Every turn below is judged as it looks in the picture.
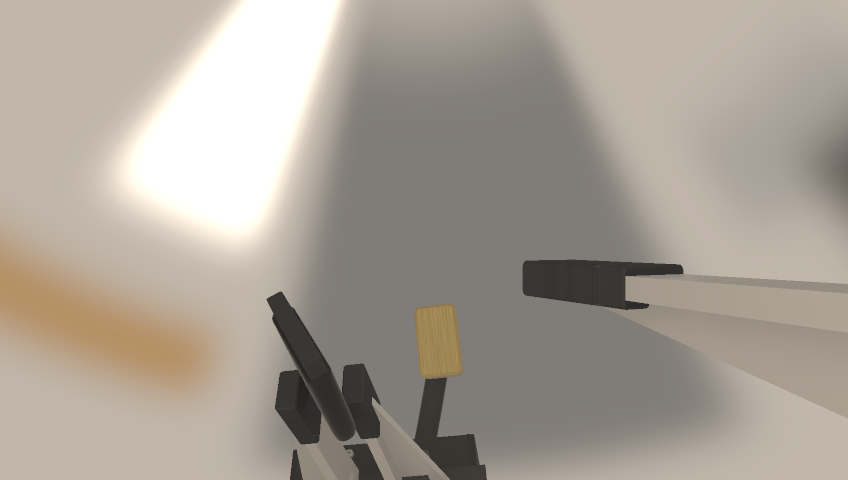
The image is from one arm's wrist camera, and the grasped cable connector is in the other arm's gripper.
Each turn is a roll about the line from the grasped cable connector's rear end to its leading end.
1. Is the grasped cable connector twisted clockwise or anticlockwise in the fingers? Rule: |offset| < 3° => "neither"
Anticlockwise

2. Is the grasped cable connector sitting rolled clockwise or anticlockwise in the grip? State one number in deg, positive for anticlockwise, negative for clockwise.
31
